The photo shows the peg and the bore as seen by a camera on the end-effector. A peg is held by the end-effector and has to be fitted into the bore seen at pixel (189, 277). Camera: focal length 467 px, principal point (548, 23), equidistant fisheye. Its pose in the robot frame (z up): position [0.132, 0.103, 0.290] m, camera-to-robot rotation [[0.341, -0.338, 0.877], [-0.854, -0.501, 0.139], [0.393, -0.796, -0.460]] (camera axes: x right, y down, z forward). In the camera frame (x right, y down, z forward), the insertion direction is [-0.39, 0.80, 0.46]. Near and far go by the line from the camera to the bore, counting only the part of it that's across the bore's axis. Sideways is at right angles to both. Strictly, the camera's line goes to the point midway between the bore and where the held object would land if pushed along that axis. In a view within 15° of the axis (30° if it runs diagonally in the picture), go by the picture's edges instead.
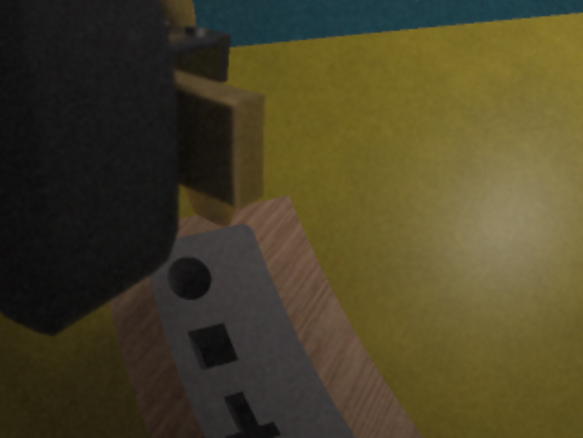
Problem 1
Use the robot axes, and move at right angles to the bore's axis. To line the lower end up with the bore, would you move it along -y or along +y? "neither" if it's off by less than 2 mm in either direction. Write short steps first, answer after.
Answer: Move right ≈ -19.5 mm, along [0.91, -0.42, 0.00]
Move to the far side ≈ -1.4 mm, along [0.42, 0.91, 0.00]
y: -19.5 × -0.42 + -1.4 × 0.91 = 6.9 mm
Answer: +y

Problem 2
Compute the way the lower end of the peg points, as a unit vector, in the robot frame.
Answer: [-0.01, -0.29, -0.96]

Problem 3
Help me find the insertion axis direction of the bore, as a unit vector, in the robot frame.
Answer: [0.00, 0.00, -1.00]

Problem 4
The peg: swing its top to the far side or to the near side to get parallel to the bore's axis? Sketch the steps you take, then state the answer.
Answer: If it were straight, the peg would be seen about 31° from end-on
It's seen about 46° from end-on
Its top leans 46 - 31 = 15° to the far side, so its lower end points to the near side
Answer: Near side

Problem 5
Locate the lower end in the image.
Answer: (224, 221)

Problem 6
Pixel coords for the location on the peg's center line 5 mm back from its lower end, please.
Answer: (220, 210)

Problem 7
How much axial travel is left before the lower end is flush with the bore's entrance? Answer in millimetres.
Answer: 30.4 mm

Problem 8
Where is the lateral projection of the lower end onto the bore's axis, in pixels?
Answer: (171, 238)

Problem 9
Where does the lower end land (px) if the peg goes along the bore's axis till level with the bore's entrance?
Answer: (234, 261)

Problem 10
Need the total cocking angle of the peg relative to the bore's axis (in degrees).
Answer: 17°
